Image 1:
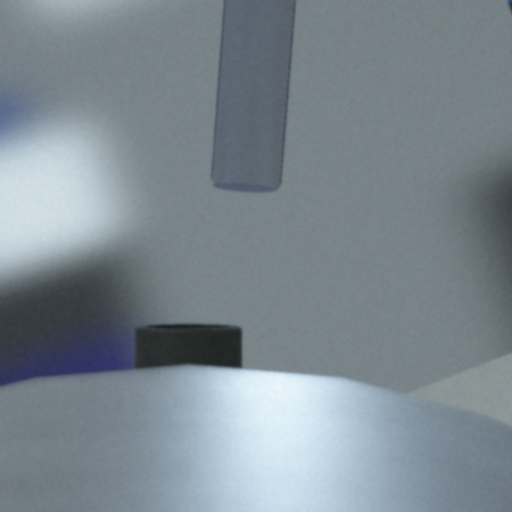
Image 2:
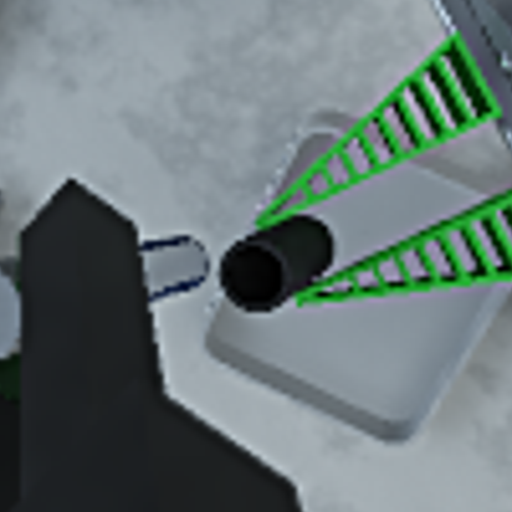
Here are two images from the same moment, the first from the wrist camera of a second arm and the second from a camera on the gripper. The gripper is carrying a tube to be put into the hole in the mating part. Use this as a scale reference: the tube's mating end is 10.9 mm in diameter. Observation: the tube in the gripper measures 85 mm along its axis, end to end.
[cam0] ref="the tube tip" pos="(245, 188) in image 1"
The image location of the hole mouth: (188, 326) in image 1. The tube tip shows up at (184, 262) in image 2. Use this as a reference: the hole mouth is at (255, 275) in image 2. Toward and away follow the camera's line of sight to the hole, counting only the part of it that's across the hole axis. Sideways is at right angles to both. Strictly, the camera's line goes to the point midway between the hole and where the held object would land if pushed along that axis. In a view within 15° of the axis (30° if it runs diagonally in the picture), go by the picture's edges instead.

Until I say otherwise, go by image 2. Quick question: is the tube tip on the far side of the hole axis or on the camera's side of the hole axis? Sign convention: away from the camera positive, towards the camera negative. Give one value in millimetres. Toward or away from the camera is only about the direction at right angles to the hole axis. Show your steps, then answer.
Image 2: tip at (184, 262), hole at (255, 275)
Image 1: tip at (245, 188), hole at (188, 326)
Let g be the gap along the axis, d the offset away from image 2's camera, and s the offset downward in image 2
s ≈ -9.0 mm
In image 2 it looks 10.3 mm out along the axis: 0.31 g + 0.95 d + 0.05 s = 10.3
In image 1 it looks 21.2 mm out along the axis: 1.0 g + 0.06 d = 21.2
Solving: g = 20.9 mm, d = 4.5 mm
=> 4.5
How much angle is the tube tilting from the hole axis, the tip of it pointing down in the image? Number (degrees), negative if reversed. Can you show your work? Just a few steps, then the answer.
Tip at (184, 262)
50 mm back along its center line: (81, 287)
If it were straight, that would be at (87, 310)
The difference has a component of 22.7 px up in the image
At about 6.24 px/mm, that's 22.7 / 6.24 = 3.6 mm
Its back end leans asin(3.6 / 50) = 4° that way, so its tip points down in the image
=> 4
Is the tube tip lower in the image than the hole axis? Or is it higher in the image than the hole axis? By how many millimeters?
9.0 mm higher
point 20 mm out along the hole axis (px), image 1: (188, 189)
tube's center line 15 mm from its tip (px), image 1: (252, 88)
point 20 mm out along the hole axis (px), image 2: (227, 292)
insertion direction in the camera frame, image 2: [0.42, -0.04, 0.91]
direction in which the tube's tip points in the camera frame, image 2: [0.44, 0.03, 0.90]
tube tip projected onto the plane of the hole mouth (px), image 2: (215, 247)
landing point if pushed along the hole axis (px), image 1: (244, 324)
